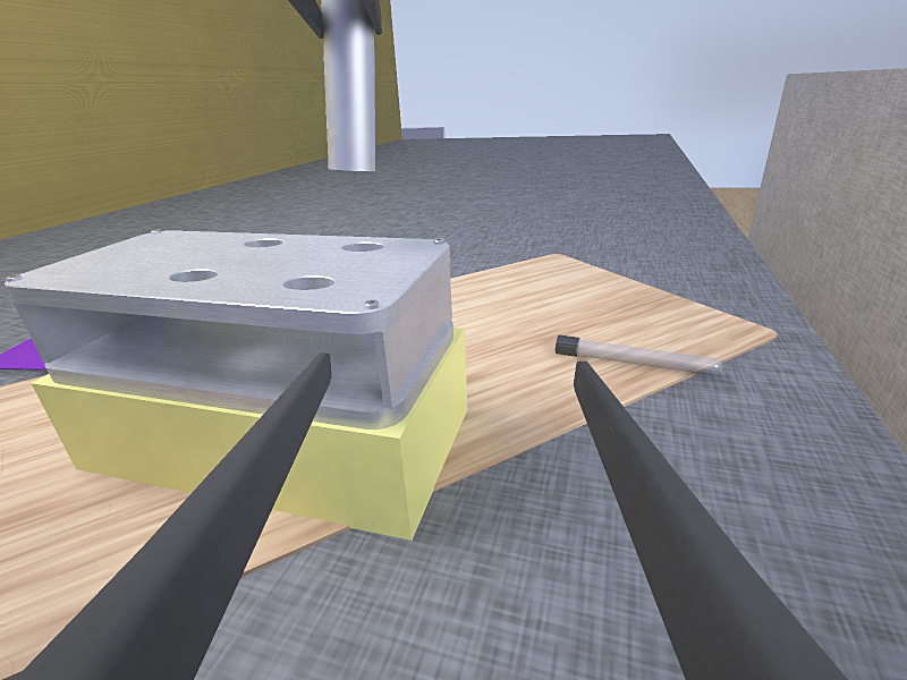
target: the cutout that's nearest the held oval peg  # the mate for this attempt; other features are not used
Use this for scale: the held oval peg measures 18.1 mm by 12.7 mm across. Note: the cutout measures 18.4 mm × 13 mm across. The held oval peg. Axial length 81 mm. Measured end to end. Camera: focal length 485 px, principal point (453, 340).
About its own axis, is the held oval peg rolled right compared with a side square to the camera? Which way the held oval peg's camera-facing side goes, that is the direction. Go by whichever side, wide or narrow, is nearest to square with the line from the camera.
no

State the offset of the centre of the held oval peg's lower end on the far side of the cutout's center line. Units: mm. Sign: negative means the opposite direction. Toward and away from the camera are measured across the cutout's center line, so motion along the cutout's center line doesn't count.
-1

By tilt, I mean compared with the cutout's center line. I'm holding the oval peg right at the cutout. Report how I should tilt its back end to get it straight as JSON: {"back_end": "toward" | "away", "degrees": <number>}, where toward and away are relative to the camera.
{"back_end": "toward", "degrees": 5}

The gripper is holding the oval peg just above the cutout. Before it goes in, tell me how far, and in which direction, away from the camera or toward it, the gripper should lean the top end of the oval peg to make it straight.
5 degrees, toward the camera

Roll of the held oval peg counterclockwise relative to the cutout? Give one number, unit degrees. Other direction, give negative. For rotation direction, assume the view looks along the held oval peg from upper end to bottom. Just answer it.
14

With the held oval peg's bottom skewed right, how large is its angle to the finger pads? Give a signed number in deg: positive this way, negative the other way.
-6

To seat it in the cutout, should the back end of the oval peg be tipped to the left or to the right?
left

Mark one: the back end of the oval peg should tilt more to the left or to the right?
left
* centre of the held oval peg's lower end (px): (352, 170)
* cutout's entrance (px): (362, 246)
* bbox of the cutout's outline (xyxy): [341, 242, 383, 251]
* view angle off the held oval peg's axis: 87°
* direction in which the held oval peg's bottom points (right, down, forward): [-0.05, 0.93, 0.36]
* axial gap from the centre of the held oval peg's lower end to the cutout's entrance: 31 mm
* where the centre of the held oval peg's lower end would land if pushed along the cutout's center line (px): (362, 247)
